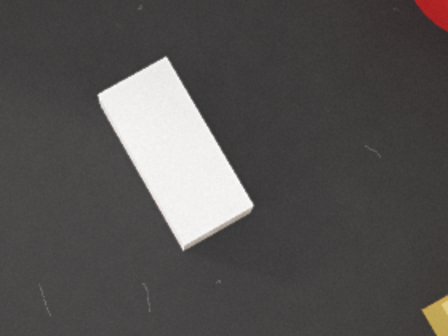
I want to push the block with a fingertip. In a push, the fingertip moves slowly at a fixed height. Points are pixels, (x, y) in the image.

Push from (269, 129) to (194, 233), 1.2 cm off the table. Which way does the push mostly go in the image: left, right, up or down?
down

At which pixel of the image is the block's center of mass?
(174, 154)

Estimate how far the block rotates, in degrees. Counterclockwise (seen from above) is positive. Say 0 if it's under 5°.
-38
